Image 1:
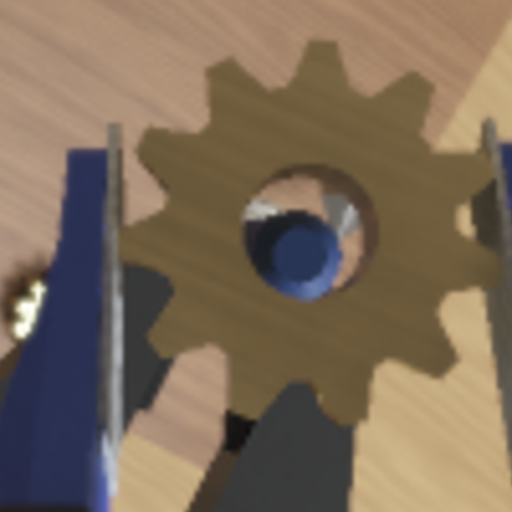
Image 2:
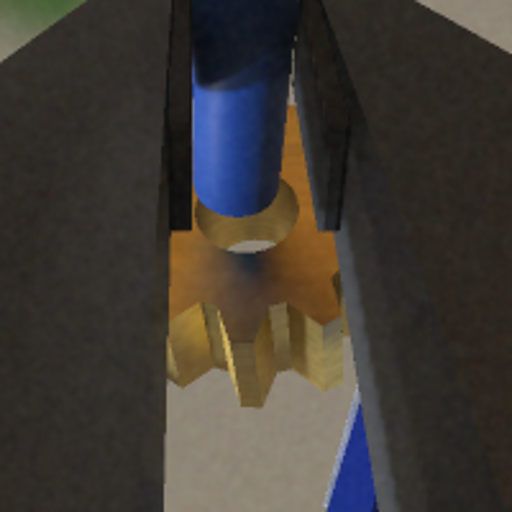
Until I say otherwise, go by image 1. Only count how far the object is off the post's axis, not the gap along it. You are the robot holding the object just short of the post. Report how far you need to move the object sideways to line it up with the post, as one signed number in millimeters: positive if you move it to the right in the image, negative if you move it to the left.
+1 mm
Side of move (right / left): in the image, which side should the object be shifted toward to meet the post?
Right
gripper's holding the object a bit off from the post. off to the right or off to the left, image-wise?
to the left
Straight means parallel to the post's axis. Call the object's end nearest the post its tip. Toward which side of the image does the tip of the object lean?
Right
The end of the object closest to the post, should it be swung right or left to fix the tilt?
It should be swung left.
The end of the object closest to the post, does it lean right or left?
It leans right.
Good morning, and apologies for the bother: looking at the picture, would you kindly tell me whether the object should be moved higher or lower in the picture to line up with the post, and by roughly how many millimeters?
Lower, by 1 mm
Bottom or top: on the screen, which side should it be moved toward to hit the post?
bottom
